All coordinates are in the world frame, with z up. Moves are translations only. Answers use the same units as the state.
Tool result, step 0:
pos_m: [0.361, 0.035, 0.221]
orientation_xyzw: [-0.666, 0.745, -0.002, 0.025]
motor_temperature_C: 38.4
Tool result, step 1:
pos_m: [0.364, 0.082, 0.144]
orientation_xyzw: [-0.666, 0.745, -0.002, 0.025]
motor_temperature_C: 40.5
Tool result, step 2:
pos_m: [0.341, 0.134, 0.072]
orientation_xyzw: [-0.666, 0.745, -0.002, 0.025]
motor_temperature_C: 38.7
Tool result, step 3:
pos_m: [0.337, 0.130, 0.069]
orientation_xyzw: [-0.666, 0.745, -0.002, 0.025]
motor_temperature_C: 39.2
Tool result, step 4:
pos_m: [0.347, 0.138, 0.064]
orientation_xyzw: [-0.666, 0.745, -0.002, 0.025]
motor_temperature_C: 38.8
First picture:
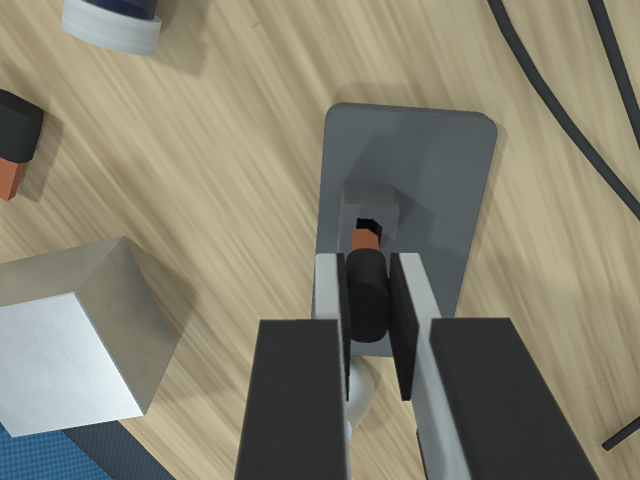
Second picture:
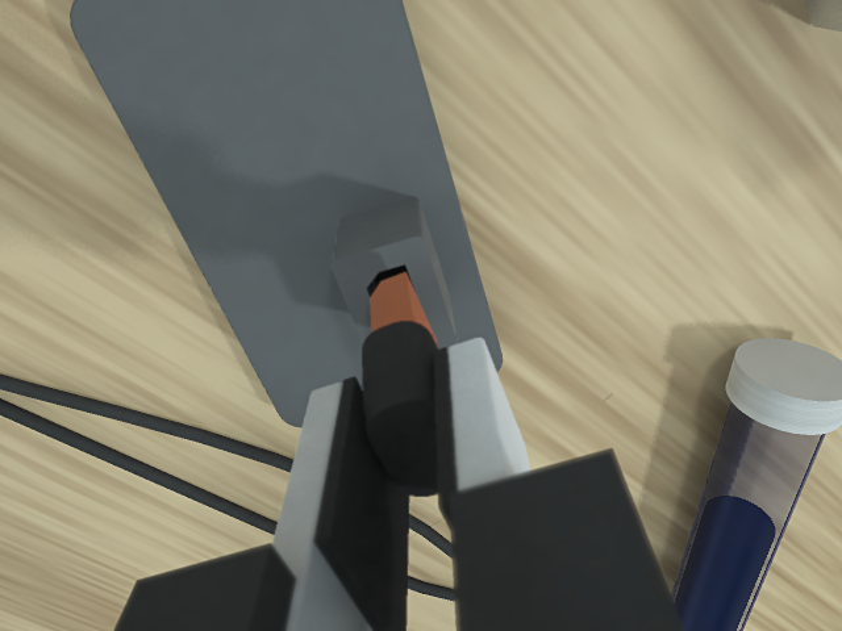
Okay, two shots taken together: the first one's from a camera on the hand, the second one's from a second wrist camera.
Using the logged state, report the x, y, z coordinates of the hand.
[0.347, 0.138, 0.064]

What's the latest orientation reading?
[-0.666, 0.745, -0.002, 0.025]
